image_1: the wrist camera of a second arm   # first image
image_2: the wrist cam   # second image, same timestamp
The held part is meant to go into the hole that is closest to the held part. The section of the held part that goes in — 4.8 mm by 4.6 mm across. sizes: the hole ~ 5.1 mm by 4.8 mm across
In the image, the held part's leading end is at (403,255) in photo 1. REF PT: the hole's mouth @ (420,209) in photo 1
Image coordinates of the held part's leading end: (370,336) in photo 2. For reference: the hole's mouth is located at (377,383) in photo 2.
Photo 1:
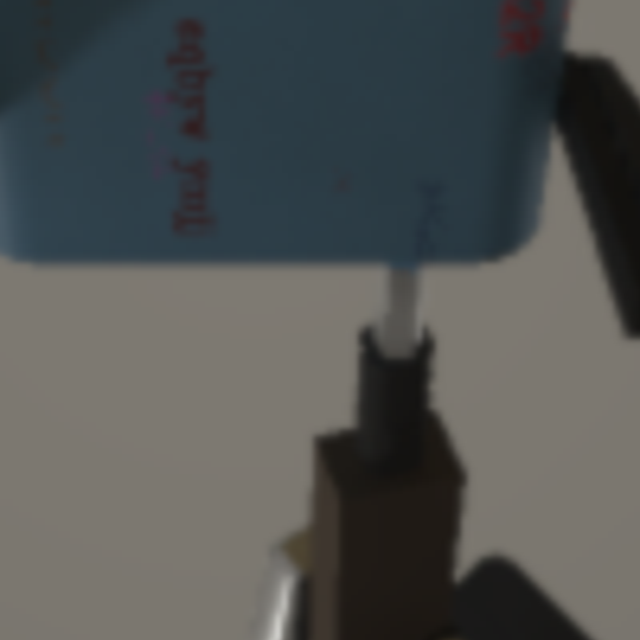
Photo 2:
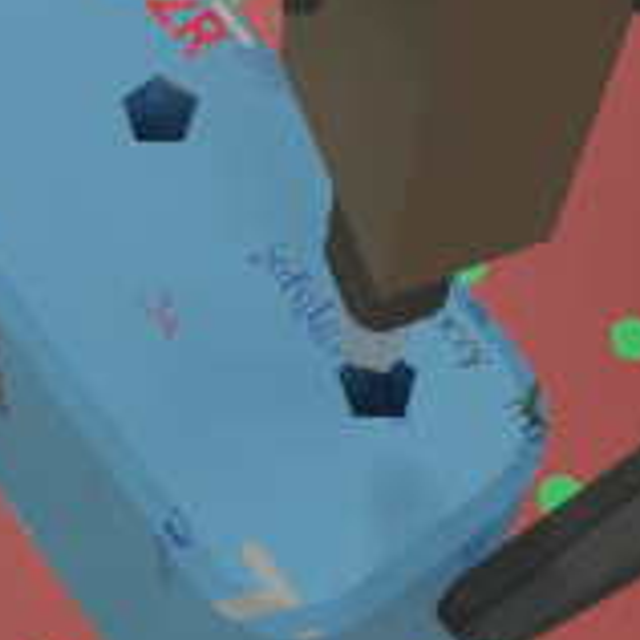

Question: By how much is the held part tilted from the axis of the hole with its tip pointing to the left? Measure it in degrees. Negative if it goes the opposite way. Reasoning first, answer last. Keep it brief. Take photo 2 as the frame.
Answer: Tip at (370,336)
30 mm back along its center line: (414,139)
If it were straight, that would be at (410,138)
The difference has a component of 4.6 px to the right
At about 20.0 px/mm, that's 4.6 / 20.0 = 0.2 mm
Its tail end leans asin(0.2 / 30) = 0° that way
Answer: 0
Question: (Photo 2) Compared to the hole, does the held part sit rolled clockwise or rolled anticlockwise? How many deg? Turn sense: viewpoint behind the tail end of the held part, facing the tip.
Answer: Clockwise, 16°
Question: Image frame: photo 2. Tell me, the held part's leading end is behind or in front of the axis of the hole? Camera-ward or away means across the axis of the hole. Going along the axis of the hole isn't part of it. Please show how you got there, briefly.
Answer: Photo 2: tip at (370,336), hole at (377,383)
Photo 1: tip at (403,255), hole at (420,209)
Let g be the gap along the axis, d the offset away from photo 2's camera, and s the offset to the right in photo 2
s ≈ -1.0 mm
In photo 2 it looks 2.6 mm out along the axis: 0.32 g + 0.95 d + 0.01 s = 2.6
In photo 1 it looks 4.5 mm out along the axis: 0.74 g + 0.57 d + 0.36 s = 4.5
Solving: g = 6.0 mm, d = 0.7 mm
Answer: Behind
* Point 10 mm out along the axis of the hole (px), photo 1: (414,286)
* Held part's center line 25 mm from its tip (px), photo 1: (391,430)
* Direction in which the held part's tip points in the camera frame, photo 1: [-0.01, -0.77, -0.64]
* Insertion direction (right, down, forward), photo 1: [0.00, -0.77, -0.64]
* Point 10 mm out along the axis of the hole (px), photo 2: (389,329)
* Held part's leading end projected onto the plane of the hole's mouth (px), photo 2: (364,368)
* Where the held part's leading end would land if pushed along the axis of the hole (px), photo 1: (407,209)
